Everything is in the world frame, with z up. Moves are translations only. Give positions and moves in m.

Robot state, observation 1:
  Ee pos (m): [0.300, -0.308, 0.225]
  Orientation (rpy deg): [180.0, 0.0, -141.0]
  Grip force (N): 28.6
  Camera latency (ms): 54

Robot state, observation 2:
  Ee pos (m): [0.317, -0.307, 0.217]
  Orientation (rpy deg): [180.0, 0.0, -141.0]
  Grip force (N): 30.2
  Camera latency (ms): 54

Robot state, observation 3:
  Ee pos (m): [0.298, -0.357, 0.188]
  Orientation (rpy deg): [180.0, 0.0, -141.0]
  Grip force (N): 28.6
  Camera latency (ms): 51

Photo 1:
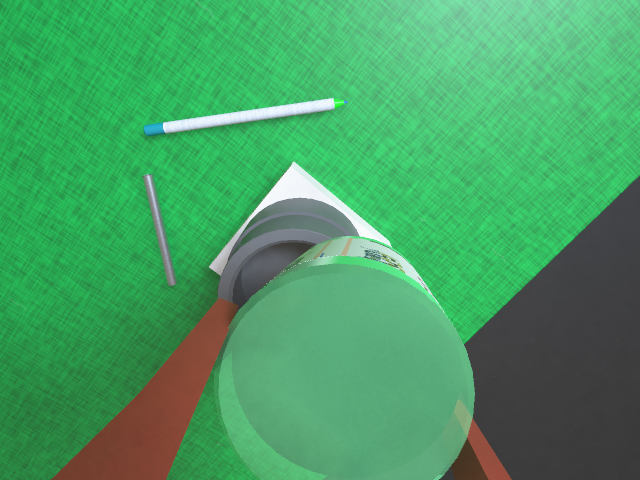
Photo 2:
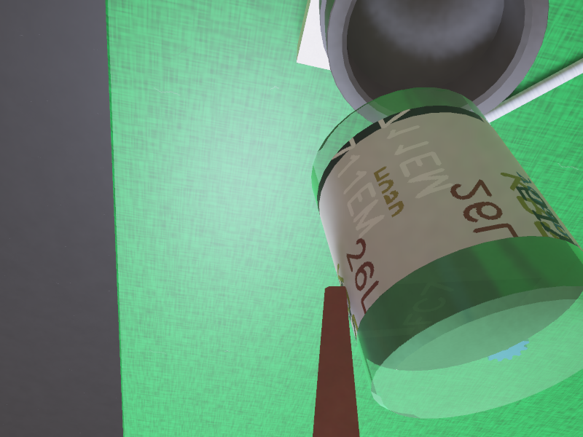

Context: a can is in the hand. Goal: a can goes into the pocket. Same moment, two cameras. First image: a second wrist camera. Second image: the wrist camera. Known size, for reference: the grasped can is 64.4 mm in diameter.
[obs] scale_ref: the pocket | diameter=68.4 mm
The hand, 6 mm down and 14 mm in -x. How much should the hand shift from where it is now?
[-0.014, 0.000, -0.006]
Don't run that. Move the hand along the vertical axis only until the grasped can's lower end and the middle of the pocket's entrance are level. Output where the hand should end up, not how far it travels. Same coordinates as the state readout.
[0.298, -0.357, 0.145]
